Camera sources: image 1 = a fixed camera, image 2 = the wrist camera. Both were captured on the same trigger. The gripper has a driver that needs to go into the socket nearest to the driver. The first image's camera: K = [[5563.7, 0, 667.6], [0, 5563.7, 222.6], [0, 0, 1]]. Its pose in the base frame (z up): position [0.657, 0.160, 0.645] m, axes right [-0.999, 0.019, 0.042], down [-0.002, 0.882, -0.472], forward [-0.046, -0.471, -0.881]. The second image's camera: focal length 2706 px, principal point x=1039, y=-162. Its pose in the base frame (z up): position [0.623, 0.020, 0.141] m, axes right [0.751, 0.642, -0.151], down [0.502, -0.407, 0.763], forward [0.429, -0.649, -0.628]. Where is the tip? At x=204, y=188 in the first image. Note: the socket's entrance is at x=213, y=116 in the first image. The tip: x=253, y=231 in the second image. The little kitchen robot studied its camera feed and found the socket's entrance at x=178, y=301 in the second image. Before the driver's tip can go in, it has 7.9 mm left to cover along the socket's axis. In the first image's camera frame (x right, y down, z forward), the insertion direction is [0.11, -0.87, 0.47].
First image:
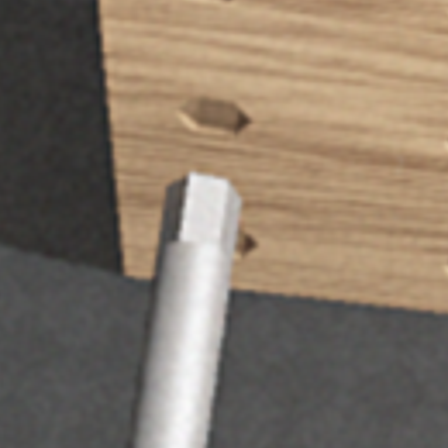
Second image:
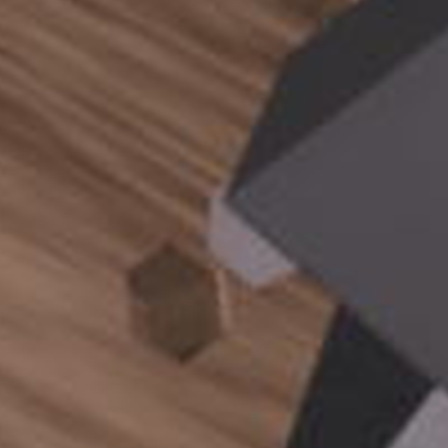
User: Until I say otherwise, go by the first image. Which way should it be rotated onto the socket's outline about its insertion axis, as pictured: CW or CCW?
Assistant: CCW

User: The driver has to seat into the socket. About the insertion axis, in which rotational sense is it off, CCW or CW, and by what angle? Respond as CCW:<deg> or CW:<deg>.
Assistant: CW:11

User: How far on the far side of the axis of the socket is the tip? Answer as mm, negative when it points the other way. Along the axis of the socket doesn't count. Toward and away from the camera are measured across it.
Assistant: +4.1
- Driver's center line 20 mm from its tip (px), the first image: x=182, y=332
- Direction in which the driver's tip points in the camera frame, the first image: [0.09, -0.88, 0.47]
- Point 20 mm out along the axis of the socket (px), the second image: x=325, y=237
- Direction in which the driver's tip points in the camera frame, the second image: [-0.72, 0.35, 0.60]
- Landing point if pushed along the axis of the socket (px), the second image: x=197, y=257
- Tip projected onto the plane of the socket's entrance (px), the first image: x=214, y=132
